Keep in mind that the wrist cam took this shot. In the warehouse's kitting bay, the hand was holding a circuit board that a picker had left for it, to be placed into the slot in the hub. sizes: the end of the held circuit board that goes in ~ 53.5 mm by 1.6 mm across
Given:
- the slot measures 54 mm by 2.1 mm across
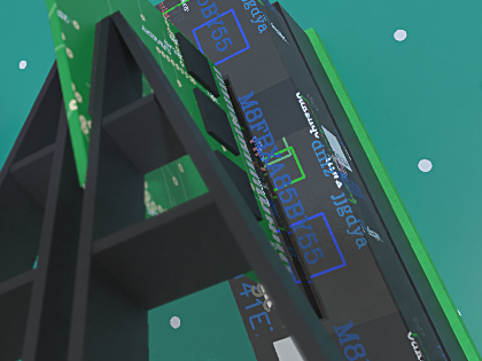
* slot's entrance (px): x=267, y=189
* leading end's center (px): x=252, y=173
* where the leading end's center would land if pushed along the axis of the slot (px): x=262, y=178
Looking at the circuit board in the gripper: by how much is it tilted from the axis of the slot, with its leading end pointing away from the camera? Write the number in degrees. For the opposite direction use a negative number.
-8
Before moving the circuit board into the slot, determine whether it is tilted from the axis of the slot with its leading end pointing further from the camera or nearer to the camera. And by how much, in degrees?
8 degrees nearer
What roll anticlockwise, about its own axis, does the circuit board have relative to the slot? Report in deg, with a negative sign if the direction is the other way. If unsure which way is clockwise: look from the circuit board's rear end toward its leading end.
0
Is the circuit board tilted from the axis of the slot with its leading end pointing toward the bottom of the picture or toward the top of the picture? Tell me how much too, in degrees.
6 degrees down
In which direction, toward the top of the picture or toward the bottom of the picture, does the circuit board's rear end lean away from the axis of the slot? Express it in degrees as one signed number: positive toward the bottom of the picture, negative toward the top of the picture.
-6
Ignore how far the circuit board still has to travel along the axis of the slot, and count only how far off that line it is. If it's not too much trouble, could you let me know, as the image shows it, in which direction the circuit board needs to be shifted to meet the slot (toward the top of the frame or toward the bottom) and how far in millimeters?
Toward the bottom of the frame, 2 mm
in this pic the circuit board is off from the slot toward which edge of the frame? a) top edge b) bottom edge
a
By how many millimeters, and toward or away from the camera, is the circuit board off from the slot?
2 mm away from the camera.
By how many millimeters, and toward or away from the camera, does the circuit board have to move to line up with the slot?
2 mm toward the camera.
